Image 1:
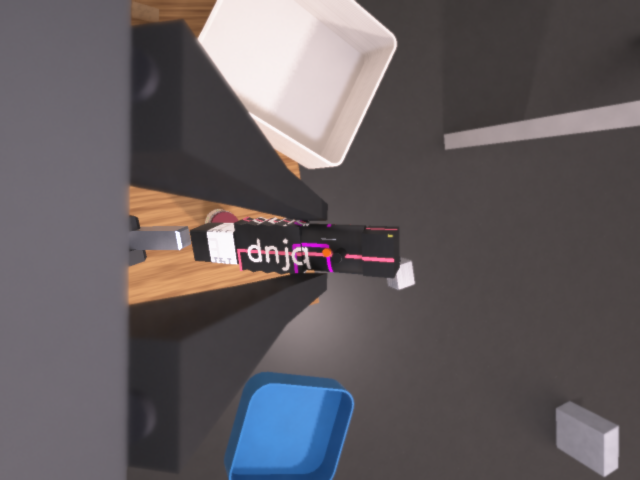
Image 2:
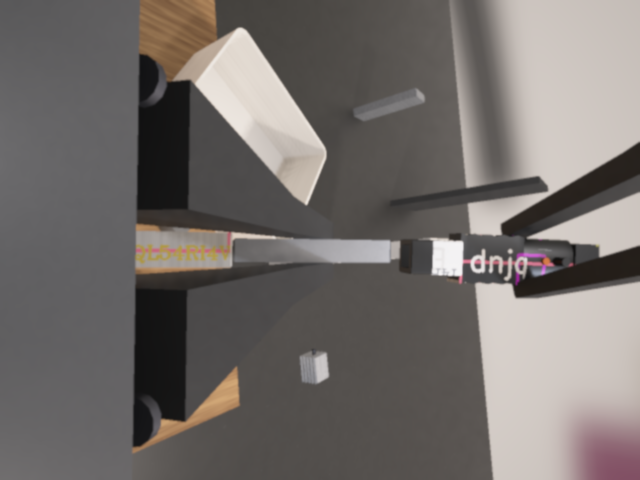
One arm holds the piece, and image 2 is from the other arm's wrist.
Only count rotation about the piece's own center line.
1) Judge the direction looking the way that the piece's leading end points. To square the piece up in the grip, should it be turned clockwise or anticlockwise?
Clockwise
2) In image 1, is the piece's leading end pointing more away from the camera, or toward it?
Away
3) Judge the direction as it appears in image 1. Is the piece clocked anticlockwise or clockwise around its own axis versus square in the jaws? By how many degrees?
Anticlockwise, 18°
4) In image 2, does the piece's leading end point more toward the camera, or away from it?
Toward
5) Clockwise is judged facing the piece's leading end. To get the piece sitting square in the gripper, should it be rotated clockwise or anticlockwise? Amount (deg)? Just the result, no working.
Anticlockwise, 18°
